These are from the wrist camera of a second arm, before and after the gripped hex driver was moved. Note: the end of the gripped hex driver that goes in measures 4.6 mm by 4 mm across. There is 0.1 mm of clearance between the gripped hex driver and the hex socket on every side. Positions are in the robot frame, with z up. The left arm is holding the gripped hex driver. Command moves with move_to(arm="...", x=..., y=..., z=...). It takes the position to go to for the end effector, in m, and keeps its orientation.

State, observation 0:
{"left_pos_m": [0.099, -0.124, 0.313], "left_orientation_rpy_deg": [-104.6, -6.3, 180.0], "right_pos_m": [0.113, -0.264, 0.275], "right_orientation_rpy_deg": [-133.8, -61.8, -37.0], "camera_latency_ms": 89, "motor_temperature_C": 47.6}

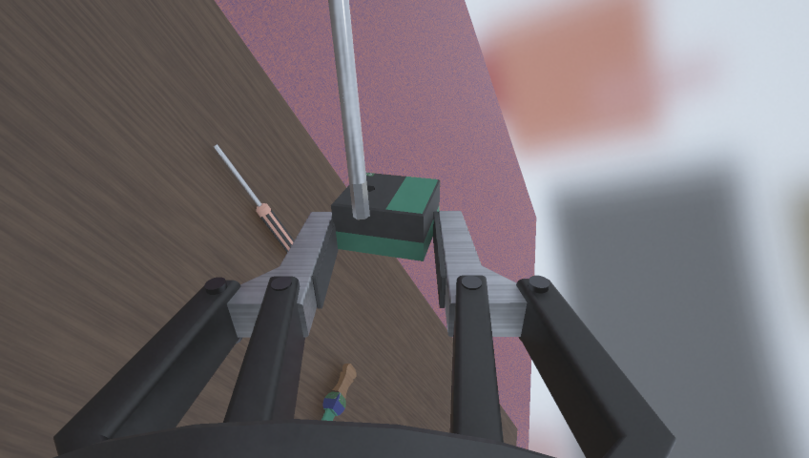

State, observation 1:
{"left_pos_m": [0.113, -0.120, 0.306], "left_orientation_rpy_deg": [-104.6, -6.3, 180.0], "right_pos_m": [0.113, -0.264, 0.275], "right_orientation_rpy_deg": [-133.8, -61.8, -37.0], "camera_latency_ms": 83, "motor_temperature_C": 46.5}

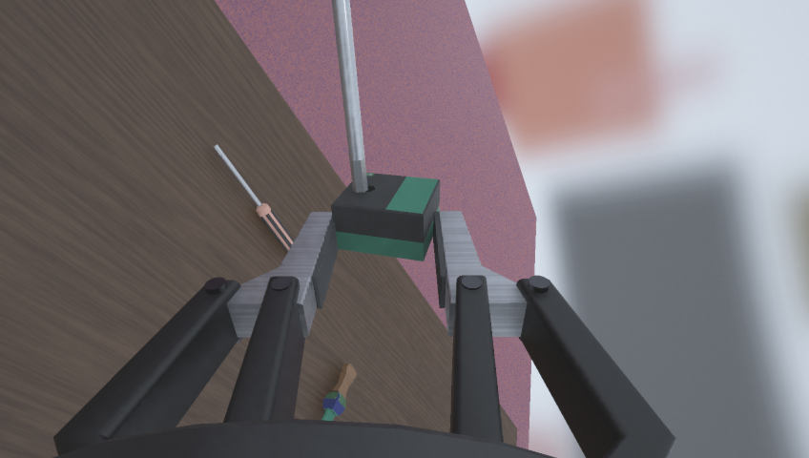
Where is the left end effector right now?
[0.113, -0.120, 0.306]
